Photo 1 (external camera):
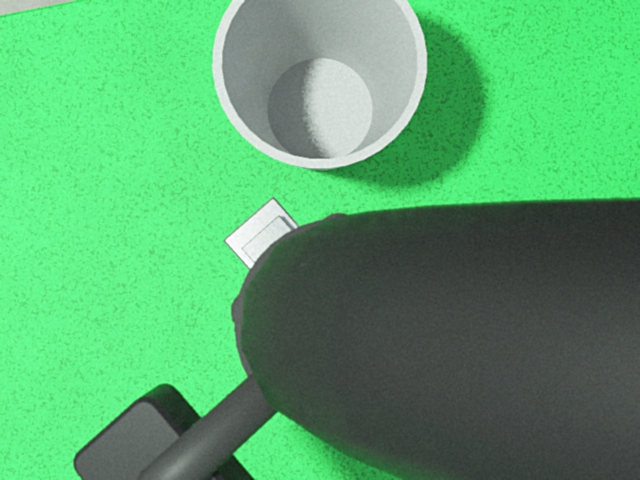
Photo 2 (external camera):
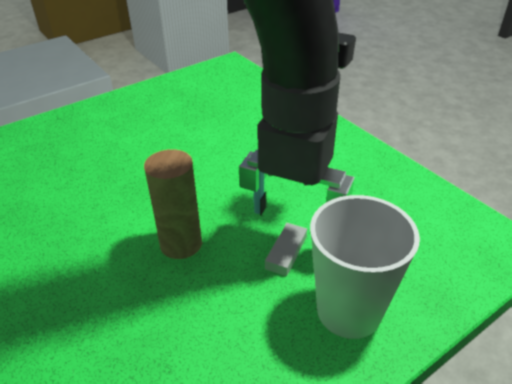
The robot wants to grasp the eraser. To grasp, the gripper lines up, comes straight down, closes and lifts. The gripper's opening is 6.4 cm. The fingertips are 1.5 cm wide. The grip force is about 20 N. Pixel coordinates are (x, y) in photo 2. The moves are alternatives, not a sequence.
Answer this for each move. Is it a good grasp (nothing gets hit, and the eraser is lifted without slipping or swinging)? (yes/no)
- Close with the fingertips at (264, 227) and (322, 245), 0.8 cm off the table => yes
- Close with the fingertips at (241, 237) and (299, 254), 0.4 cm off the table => yes
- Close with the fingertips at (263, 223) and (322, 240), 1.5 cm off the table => no
